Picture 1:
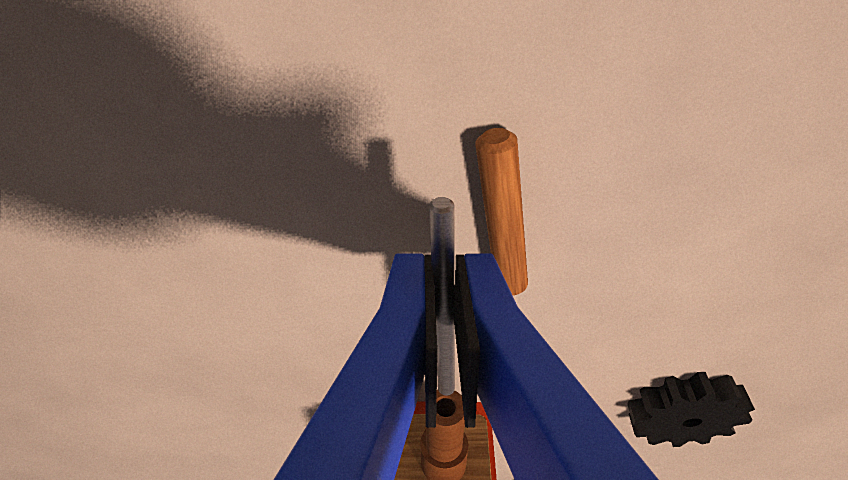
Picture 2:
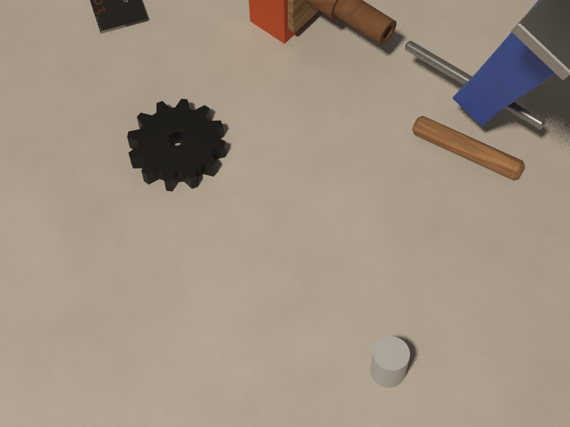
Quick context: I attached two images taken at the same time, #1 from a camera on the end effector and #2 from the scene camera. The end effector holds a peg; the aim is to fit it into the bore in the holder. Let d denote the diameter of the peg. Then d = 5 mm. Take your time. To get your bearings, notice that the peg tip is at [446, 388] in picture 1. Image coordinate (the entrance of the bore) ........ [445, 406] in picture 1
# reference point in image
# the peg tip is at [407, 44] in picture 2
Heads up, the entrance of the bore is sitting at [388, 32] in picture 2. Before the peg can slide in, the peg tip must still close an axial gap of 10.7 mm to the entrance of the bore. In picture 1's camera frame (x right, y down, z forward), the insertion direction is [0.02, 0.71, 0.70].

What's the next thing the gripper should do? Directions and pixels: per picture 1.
It's lined up and straight, so slide it straight in.

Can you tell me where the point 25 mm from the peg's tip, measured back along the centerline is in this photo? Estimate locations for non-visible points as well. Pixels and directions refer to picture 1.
[445, 339]

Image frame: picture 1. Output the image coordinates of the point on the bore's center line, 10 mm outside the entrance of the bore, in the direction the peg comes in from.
[446, 390]

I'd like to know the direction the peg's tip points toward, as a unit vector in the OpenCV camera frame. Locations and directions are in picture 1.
[0.05, 0.71, 0.70]

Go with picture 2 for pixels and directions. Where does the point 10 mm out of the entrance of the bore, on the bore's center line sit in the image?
[405, 43]

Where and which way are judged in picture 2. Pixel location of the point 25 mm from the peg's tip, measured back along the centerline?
[453, 72]

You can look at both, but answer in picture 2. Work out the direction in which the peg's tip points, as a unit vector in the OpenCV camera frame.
[-0.79, -0.53, 0.31]

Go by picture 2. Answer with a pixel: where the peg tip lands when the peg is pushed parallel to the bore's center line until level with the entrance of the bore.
[388, 32]

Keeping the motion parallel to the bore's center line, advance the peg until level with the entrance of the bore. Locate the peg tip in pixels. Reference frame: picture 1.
[445, 406]
